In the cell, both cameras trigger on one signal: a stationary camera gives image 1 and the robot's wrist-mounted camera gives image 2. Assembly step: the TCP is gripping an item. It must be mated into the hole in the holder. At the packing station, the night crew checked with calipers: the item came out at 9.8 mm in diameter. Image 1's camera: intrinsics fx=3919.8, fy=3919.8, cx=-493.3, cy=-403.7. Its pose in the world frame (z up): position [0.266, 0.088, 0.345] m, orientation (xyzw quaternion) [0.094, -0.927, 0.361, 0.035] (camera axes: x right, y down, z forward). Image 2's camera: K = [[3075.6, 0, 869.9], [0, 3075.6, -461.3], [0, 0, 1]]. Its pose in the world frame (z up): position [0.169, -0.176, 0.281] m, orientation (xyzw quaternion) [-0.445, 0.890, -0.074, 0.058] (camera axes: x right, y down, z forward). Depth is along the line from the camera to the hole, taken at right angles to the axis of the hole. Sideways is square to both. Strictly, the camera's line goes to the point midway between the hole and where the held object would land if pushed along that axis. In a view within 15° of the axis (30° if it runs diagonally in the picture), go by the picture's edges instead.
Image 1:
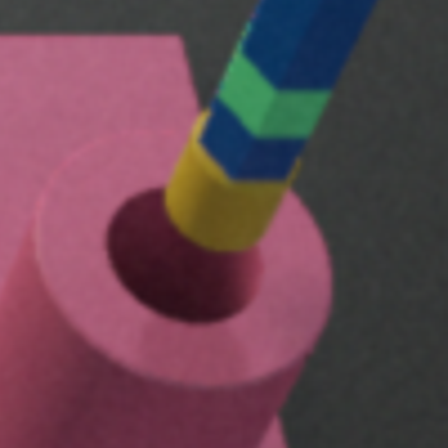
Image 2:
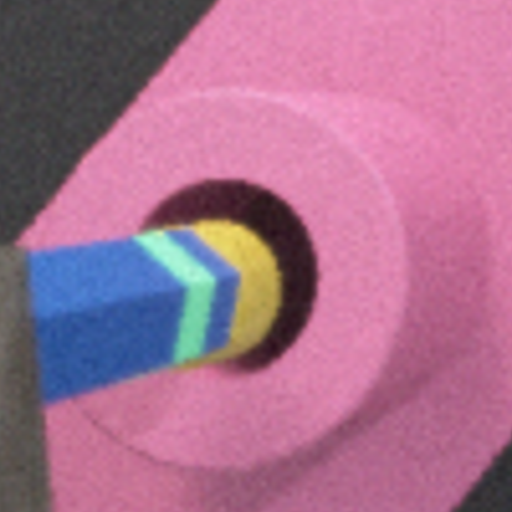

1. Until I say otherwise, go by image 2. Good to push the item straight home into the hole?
Yes. It's lined up and straight, so push it straight in.
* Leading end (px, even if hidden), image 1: [215, 211]
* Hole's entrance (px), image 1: [184, 254]
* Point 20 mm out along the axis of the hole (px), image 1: [242, 133]
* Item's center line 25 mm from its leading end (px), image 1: [291, 54]
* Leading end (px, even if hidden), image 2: [216, 290]
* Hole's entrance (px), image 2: [220, 279]
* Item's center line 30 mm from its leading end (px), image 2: [98, 317]
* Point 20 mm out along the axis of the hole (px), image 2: [149, 294]
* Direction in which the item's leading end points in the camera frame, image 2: [0.04, 0.18, 0.98]
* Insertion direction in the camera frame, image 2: [0.04, 0.18, 0.98]
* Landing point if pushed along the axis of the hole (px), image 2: [238, 285]
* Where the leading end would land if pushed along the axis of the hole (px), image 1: [197, 249]
